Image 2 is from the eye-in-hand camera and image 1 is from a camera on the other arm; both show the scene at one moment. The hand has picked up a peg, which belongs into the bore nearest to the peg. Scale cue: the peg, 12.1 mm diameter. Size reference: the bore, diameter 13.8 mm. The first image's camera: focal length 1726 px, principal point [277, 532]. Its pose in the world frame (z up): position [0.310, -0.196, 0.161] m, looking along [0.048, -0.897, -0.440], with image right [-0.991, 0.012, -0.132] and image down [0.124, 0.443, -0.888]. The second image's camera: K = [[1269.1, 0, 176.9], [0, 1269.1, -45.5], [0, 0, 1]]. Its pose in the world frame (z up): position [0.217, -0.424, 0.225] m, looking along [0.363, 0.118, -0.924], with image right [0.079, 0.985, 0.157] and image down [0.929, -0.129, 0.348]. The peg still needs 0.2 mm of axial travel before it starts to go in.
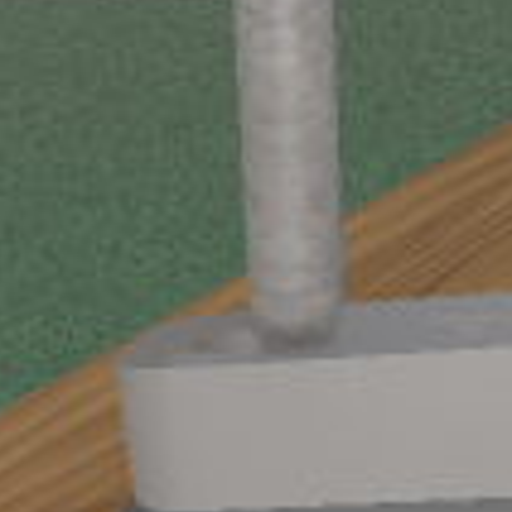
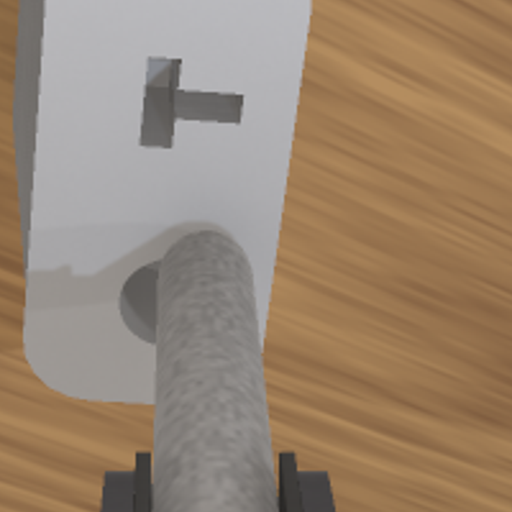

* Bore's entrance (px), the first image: [244, 340]
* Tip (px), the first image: [298, 341]
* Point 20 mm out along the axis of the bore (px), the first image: [226, 189]
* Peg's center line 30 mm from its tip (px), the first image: [288, 104]
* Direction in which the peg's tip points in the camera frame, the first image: [0.05, 0.95, 0.30]
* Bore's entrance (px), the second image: [170, 303]
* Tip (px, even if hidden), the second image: [204, 255]
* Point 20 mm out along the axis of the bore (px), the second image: [175, 404]
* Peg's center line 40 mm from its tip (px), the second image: [212, 456]
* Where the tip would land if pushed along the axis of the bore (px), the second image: [204, 254]
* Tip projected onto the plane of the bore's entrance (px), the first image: [298, 343]

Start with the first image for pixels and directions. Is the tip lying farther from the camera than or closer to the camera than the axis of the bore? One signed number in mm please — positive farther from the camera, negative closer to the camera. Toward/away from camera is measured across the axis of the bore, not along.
-5

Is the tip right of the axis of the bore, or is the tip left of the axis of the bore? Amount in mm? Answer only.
Right, 7 mm

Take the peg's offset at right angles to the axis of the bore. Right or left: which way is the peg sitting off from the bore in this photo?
right

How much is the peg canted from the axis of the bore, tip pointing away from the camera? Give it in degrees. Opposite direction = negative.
-1

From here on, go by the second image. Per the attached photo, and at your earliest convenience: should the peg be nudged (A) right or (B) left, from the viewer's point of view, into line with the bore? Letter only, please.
B

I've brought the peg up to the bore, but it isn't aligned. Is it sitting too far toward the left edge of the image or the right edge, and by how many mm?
The right edge, 5 mm

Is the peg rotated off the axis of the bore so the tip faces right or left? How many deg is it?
Right, 1°
